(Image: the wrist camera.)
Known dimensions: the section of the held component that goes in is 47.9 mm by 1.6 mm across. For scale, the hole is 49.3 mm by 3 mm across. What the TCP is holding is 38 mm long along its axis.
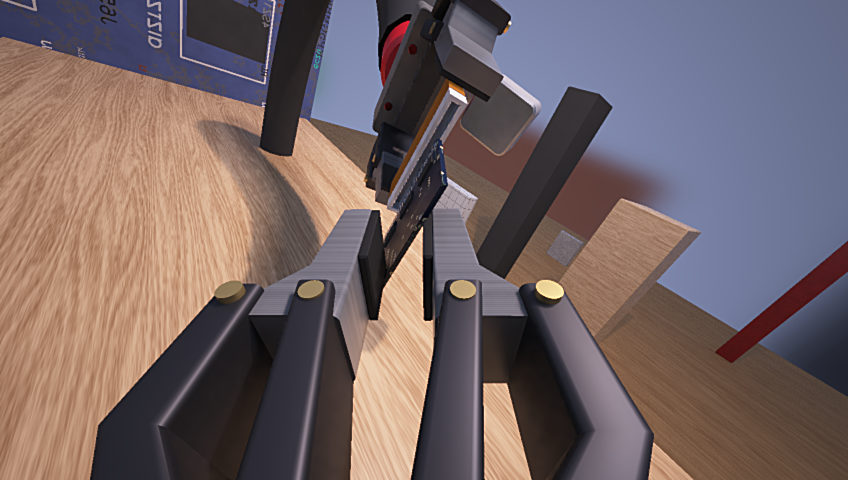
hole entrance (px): x=421, y=163
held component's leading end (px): x=409, y=194
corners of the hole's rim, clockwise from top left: x=451, y=101, x=459, y=106, x=398, y=210, x=391, y=207
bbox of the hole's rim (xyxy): [391, 101, 459, 210]
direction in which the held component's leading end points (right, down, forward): [0.02, -0.59, 0.81]
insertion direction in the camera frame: [0.03, -0.68, 0.73]
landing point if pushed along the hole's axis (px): x=410, y=184
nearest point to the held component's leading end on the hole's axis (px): x=420, y=173
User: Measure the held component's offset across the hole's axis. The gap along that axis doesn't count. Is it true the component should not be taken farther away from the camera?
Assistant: Yes
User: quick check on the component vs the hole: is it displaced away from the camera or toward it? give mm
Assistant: away from the camera, 10 mm
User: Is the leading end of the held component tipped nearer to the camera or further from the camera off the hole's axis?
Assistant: further
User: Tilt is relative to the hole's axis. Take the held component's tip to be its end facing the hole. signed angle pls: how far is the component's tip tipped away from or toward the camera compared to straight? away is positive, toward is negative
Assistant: +7°
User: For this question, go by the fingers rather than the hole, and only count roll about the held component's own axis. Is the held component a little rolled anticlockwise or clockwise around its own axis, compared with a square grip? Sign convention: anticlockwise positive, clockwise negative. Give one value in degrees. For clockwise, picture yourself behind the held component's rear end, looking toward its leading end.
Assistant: -29
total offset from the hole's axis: 10 mm
